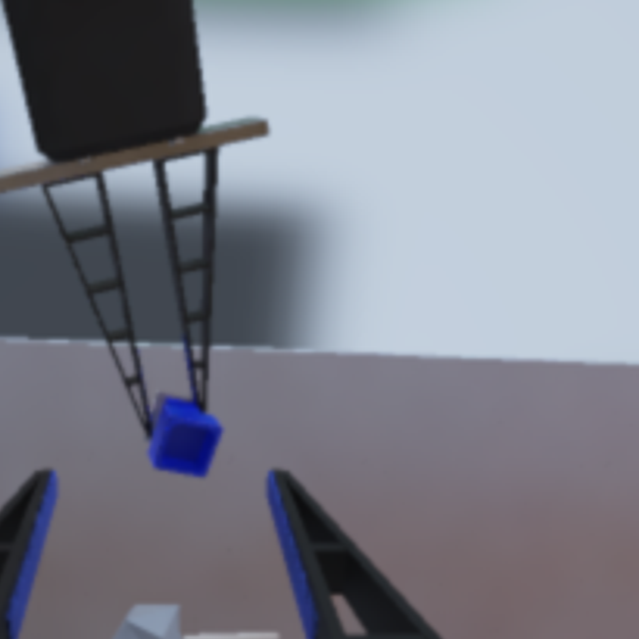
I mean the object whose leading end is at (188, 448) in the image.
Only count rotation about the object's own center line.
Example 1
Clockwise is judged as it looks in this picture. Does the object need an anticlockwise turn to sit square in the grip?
Yes
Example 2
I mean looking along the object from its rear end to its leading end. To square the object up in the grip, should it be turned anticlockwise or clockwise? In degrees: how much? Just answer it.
28 degrees clockwise
